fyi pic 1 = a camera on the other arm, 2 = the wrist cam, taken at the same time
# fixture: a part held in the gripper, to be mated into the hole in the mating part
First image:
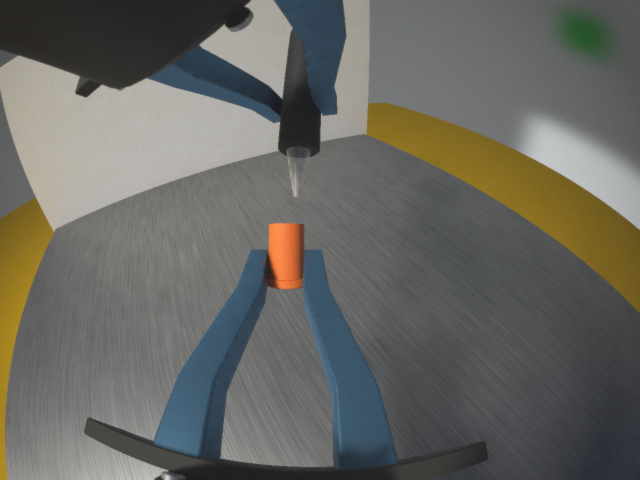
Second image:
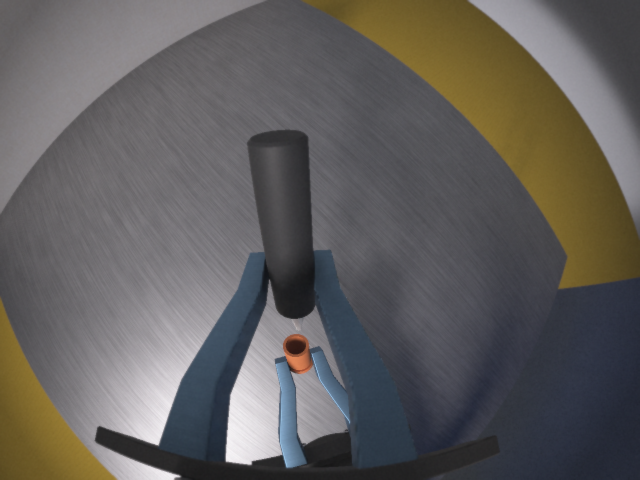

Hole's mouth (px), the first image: (286, 224)
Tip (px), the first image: (296, 196)
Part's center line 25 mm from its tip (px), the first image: (299, 141)
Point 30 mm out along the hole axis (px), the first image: (287, 151)
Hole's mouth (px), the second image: (295, 345)
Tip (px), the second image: (298, 329)
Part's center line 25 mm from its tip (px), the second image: (294, 297)
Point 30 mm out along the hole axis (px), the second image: (289, 317)
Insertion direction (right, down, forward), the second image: [0.04, 0.76, 0.65]
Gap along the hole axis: 11.3 mm
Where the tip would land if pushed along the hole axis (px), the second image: (300, 338)
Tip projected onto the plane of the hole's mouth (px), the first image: (296, 224)

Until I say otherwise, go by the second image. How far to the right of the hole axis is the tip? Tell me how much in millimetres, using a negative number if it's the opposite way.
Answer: +3.3

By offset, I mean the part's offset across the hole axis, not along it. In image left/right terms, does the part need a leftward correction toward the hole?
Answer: Yes

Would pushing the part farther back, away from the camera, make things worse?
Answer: Yes

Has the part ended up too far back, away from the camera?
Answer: Yes

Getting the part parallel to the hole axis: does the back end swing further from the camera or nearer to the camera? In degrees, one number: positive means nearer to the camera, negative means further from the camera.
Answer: +6

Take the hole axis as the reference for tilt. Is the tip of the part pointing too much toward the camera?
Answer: Yes

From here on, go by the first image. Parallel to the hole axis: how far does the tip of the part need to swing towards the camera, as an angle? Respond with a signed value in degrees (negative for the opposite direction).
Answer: -5

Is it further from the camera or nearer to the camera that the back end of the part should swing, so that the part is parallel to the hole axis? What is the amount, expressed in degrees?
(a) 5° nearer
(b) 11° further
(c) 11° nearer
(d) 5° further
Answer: a

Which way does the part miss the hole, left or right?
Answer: right

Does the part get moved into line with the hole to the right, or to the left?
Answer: left
